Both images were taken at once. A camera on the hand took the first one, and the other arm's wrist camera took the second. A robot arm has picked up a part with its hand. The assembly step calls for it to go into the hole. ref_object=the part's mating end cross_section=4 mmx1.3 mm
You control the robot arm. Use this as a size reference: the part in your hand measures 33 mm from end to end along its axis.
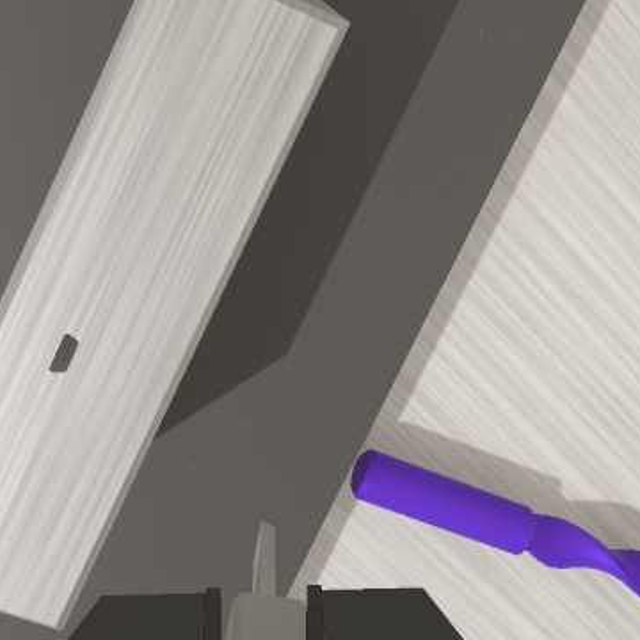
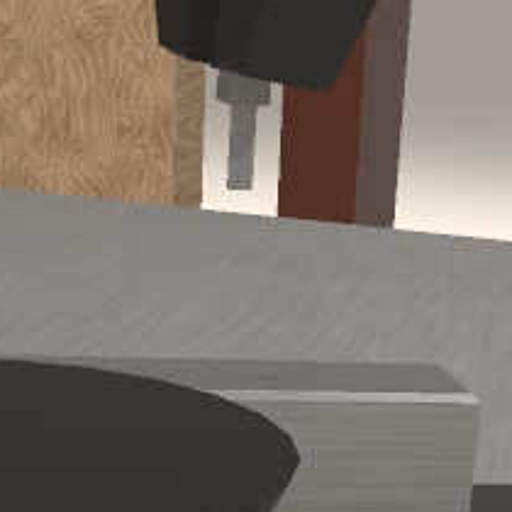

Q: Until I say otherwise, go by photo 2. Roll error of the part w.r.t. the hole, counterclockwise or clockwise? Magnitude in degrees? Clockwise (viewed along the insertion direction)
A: 15° counterclockwise
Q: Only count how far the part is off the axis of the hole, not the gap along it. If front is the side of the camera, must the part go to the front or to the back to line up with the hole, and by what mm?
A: To the front, 19.6 mm.
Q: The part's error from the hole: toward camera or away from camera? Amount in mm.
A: Away from camera, 19.6 mm.
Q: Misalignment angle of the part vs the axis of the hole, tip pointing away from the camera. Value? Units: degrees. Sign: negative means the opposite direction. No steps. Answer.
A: 5
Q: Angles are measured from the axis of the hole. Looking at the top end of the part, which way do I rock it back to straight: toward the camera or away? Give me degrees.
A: Away from the camera, 5°
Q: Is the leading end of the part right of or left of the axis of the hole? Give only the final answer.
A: left
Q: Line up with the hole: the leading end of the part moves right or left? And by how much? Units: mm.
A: 4.9 mm right
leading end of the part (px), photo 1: (264,542)
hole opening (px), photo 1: (64,354)
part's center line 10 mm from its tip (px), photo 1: (264,617)
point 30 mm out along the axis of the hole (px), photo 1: (22,523)
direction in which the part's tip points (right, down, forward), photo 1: [-0.07, -0.16, 0.98]
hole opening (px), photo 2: (263,378)
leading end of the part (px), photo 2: (238,189)
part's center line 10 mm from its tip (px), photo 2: (242,119)
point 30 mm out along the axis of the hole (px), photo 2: (273,163)
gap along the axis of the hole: 23.8 mm
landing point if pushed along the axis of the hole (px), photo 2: (232,346)
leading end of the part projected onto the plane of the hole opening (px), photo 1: (247,409)
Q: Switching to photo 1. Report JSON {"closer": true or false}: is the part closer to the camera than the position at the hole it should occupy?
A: {"closer": false}
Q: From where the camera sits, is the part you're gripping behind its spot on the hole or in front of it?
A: Behind
